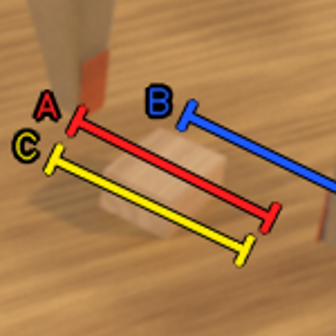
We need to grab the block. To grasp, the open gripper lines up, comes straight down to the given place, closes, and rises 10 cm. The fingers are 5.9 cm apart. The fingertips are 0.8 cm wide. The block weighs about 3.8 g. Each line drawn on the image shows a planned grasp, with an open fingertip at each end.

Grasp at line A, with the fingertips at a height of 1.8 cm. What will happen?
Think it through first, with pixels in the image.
Open fingertips: (76, 121) and (270, 217)
Way in: clear.
Between the pads: nothing. They close 0.6 cm short of it.
Answer: The fingers miss it, and close on air.
